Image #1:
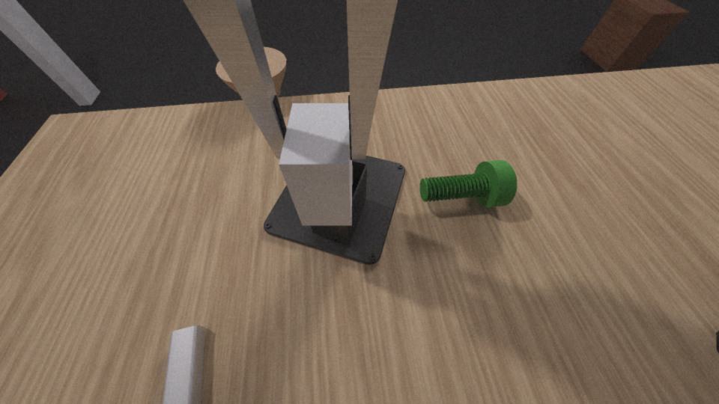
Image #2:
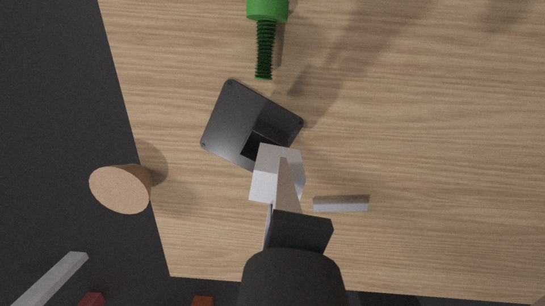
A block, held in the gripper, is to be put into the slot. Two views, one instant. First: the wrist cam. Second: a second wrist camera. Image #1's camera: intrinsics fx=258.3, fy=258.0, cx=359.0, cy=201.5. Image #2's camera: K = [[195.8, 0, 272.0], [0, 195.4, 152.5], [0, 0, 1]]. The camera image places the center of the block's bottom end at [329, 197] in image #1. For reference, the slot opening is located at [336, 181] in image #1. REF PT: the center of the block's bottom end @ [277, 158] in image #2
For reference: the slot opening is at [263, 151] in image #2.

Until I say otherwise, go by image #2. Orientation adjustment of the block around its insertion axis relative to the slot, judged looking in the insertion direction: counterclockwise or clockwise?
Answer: clockwise

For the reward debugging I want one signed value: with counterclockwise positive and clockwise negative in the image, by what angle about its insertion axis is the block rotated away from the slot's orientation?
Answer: 18°

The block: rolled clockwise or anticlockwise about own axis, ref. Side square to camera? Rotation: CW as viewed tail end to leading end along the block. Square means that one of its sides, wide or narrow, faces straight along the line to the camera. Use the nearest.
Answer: clockwise

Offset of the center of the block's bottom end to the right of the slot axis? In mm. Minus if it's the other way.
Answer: 14.8

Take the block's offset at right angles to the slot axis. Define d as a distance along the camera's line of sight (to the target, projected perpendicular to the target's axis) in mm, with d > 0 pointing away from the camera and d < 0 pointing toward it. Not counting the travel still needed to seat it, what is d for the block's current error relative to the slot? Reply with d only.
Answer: 4.9

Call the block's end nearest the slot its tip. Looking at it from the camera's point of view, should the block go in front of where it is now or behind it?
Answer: front
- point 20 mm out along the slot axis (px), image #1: [333, 161]
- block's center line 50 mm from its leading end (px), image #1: [319, 138]
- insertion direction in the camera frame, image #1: [0.00, 0.55, 0.83]
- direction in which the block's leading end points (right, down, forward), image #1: [0.00, 0.55, 0.84]
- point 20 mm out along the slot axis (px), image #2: [262, 160]
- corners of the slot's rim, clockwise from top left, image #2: [252, 130], [288, 149], [274, 171], [239, 154]
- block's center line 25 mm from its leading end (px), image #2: [276, 170]
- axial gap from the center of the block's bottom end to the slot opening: 2.9 mm
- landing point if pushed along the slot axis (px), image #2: [277, 157]
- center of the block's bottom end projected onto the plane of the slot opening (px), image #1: [329, 199]
